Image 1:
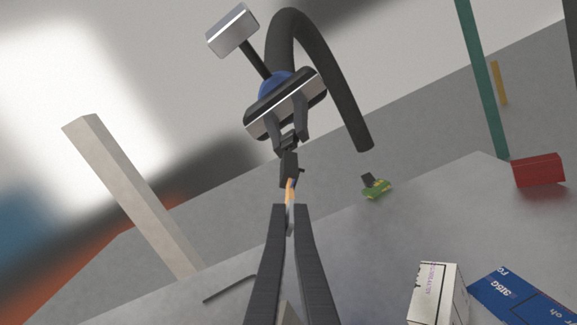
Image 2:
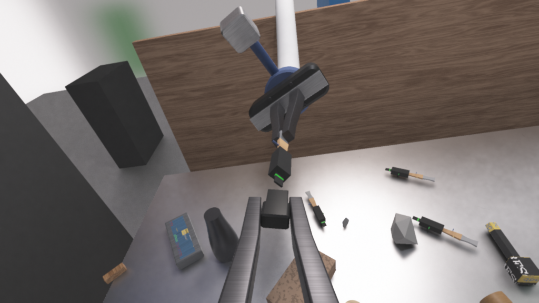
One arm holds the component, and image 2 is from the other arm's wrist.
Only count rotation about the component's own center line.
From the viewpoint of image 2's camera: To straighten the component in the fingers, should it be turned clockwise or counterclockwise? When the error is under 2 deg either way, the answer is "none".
Clockwise
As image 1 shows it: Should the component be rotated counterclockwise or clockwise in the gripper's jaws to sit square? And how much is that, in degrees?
Counterclockwise, 14 deg
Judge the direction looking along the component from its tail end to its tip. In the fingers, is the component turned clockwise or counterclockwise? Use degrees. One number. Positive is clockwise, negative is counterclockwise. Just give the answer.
14
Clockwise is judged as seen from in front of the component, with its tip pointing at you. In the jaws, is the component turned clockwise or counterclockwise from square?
Counterclockwise
